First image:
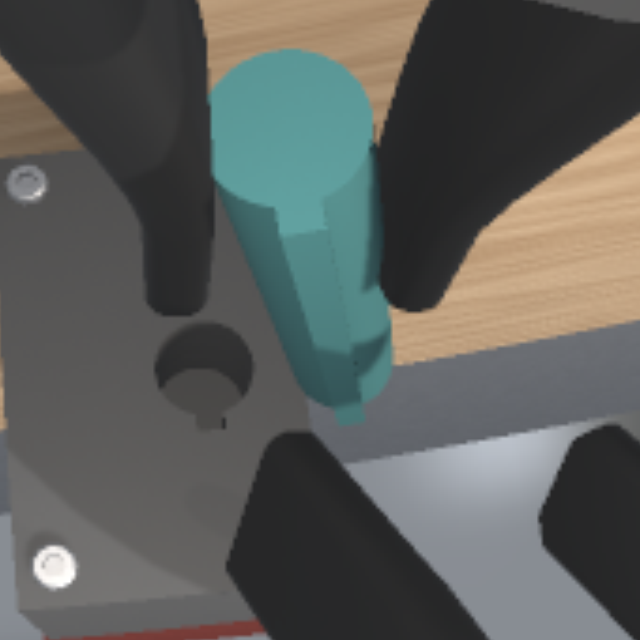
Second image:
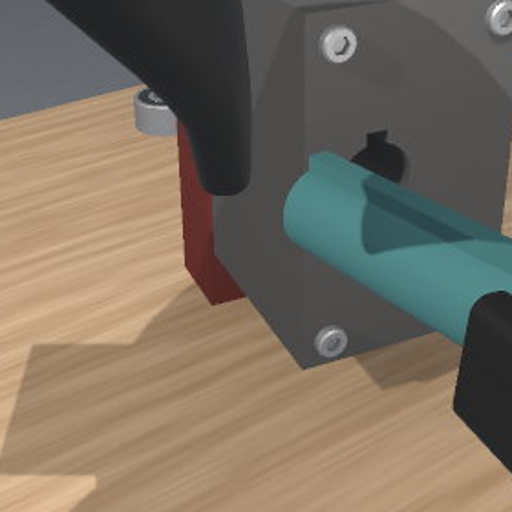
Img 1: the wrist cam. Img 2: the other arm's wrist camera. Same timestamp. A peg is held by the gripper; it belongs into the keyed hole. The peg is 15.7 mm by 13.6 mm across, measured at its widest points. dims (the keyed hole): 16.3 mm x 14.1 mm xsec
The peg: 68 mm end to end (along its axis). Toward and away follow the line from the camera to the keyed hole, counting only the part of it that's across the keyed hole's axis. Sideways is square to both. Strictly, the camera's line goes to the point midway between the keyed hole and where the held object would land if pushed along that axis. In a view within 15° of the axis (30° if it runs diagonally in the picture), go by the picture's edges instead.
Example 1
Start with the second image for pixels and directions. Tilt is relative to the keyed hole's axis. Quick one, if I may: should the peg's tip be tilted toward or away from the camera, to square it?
Away

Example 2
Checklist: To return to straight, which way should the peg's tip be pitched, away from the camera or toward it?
The tip should be pitched 7° away from the camera.

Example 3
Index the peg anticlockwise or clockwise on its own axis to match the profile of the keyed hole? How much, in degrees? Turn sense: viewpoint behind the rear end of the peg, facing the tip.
0°

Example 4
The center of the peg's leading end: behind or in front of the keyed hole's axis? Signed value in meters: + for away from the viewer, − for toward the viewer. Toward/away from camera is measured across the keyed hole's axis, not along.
-0.0154

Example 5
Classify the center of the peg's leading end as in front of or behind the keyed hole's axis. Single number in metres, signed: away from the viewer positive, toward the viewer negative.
-0.0154
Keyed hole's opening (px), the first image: (204, 367)
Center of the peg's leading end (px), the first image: (342, 358)
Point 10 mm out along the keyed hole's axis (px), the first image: (206, 343)
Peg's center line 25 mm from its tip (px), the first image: (328, 300)
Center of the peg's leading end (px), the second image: (317, 206)
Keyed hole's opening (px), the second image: (375, 179)
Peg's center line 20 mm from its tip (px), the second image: (408, 256)
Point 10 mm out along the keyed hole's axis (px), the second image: (405, 204)
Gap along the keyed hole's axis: 0.0122 m
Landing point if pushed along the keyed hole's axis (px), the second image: (284, 174)
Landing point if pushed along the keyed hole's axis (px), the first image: (330, 386)

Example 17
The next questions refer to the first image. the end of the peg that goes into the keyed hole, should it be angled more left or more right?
left

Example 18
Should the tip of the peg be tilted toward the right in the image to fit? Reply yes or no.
no
